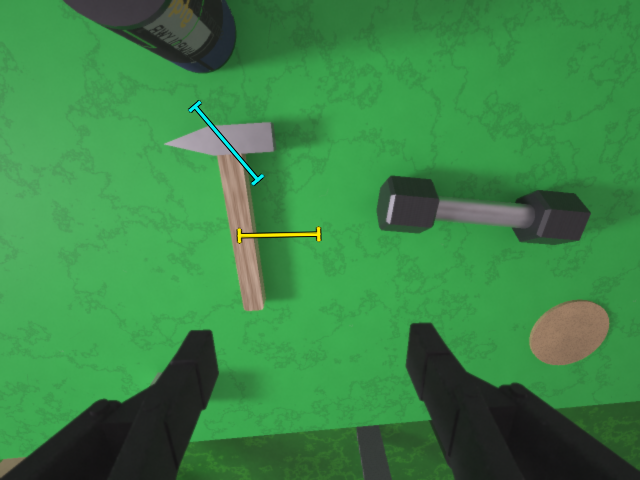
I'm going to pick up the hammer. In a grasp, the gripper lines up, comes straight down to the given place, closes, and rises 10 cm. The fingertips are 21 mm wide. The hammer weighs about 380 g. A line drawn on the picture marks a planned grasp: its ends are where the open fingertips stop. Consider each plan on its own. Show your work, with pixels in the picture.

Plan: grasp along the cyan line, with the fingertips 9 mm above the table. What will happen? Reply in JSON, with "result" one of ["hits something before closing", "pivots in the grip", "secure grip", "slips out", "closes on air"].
Open fingertips: (194, 106) and (257, 179)
Way in: a finger hits the can at (83, 15).
Answer: {"result": "hits something before closing"}

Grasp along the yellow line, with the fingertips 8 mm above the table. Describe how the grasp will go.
Open fingertips: (239, 235) and (318, 234)
Way in: a finger hits the hammer at (229, 228).
Answer: A finger hits the hammer on the way in.
